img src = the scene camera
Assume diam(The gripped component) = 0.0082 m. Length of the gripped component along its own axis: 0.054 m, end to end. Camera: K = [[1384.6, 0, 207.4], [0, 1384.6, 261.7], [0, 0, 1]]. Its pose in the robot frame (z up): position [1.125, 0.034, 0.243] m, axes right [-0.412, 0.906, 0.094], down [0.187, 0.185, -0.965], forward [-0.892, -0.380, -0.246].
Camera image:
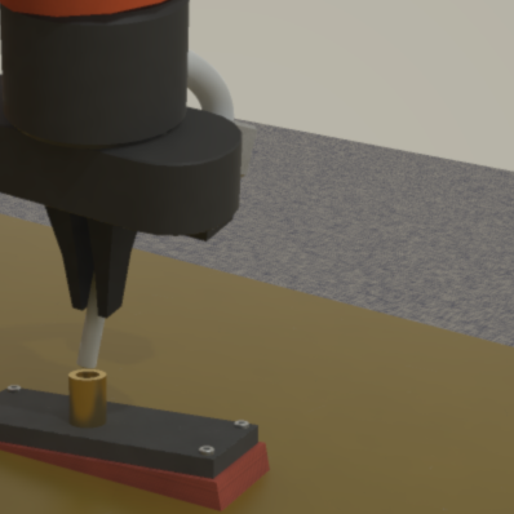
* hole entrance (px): (87, 374)
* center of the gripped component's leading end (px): (86, 366)
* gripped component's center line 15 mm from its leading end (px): (92, 332)
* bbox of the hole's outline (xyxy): [75, 371, 99, 378]
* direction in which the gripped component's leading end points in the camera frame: [-0.19, 0.96, 0.18]
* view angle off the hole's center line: 73°
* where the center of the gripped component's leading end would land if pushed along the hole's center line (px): (86, 374)

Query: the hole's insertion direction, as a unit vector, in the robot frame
[0.00, 0.09, -1.00]

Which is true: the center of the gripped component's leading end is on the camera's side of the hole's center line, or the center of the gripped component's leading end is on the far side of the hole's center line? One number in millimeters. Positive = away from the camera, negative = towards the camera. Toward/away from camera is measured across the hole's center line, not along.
0

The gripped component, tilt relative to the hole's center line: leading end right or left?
left

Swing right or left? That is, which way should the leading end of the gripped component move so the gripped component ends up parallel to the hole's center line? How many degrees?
11° right

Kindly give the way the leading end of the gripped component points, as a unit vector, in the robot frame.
[0.10, -0.07, -0.99]

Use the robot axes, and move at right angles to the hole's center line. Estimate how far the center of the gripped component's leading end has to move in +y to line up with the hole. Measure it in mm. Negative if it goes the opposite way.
0

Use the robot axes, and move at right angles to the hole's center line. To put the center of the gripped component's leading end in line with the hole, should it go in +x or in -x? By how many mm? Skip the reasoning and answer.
0 mm

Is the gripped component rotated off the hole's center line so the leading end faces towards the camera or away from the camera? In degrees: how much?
1° towards
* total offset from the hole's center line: 1 mm
